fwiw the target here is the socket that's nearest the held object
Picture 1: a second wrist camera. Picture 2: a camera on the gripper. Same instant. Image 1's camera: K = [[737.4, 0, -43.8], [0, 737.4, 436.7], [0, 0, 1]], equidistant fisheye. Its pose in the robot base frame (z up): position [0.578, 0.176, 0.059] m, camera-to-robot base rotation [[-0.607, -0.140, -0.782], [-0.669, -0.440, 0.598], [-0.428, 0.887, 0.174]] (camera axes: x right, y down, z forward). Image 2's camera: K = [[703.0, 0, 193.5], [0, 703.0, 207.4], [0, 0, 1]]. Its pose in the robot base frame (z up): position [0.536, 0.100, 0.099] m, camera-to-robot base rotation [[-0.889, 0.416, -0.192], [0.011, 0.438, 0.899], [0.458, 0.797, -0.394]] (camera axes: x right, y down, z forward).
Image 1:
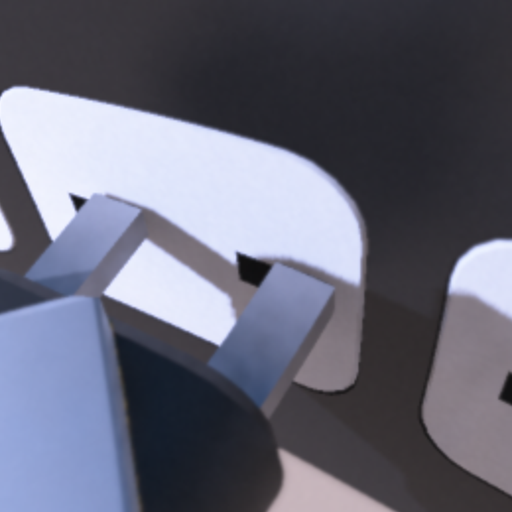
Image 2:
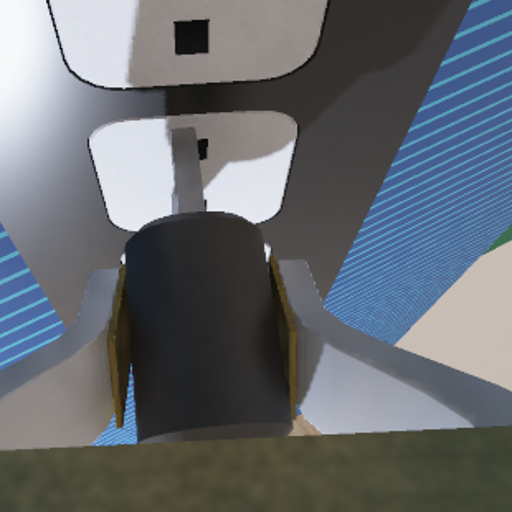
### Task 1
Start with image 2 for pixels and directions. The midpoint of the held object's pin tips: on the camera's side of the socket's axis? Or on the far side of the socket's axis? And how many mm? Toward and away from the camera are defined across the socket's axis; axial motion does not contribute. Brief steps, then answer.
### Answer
Image 2: tip at [181, 169], socket at [194, 180]
Image 1: tip at [211, 243], socket at [176, 242]
Let g be the gap along the axis, d the offset away from image 2's camera, and s the offset to the right in image 2
s ≈ -2.2 mm
In image 2 it looks -2.1 mm out along the axis: 0.88 g + 0.47 d = -2.1
In image 1 it looks 2.8 mm across the axis (right is positive): -0.83 d + 0.56 s = 2.8
Solving: g = 0.2 mm, d = -4.9 mm
So: 4.9 mm to the camera's side
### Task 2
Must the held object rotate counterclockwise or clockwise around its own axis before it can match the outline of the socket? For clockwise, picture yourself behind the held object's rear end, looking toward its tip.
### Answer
counterclockwise
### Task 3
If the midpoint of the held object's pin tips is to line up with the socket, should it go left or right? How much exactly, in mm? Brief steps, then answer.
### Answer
Tip at [181, 169], socket at [194, 180]
Gap along the axis ≈ 0.2 mm
Pushed straight in, it lands at [181, 168]
Its miss has a component of 12.0 px left
Scale that way ≈ 5.54 px/mm
Offset = 12.0 / 5.54 = 2.2 mm
So: 2.2 mm right
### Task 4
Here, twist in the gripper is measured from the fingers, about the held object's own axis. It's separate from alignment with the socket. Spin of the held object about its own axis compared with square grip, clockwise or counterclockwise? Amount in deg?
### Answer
3° clockwise
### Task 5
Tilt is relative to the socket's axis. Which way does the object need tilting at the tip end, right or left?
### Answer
Right
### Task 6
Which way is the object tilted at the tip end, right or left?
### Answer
Left
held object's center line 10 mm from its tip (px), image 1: [159, 314]
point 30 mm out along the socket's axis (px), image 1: [2, 459]
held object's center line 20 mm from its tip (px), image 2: [193, 275]
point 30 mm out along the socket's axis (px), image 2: [207, 341]
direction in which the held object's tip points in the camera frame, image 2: [-0.10, -0.89, 0.44]
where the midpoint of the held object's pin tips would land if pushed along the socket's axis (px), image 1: [212, 242]
